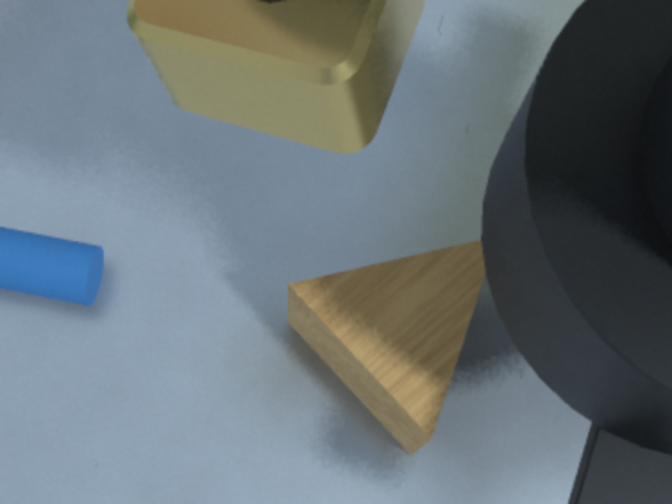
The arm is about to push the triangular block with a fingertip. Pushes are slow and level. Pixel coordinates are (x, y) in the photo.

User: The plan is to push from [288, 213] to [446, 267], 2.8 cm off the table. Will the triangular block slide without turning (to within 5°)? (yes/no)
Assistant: no
